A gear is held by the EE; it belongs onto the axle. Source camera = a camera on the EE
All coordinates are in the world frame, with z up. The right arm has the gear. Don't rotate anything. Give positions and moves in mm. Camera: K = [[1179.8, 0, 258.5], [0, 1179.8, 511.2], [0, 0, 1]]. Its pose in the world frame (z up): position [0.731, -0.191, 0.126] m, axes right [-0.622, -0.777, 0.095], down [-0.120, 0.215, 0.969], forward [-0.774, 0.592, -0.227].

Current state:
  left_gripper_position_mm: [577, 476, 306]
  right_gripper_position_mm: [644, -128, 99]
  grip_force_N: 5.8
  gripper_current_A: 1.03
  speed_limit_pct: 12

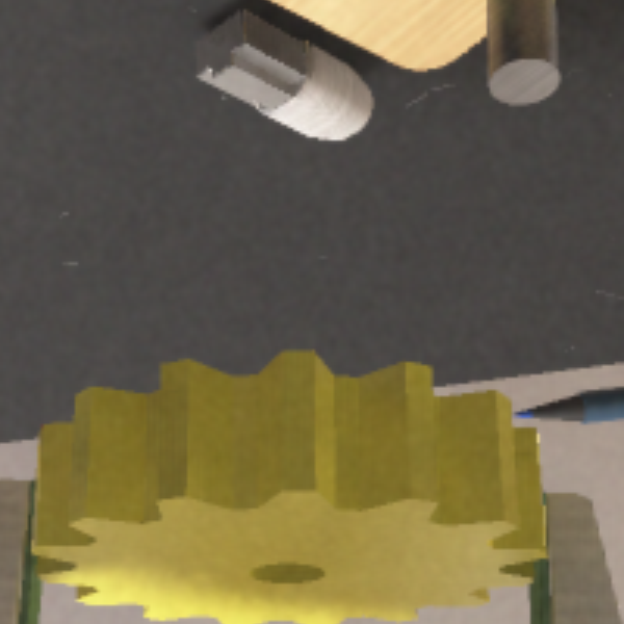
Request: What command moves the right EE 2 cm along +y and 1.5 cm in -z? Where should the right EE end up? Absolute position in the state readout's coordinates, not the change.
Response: [644, -108, 84]
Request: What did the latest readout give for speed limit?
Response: 12%
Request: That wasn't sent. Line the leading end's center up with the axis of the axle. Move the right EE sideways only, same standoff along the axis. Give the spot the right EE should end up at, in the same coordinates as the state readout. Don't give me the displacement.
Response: [639, -151, 101]
